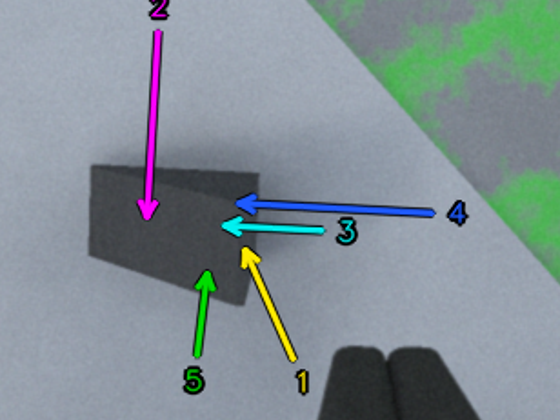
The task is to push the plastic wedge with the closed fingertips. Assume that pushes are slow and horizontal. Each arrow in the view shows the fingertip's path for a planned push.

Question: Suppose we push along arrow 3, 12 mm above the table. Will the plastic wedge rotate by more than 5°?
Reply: No

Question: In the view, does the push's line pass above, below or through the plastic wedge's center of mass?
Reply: Through it

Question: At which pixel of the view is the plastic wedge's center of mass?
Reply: [191, 225]

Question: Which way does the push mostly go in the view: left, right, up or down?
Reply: left
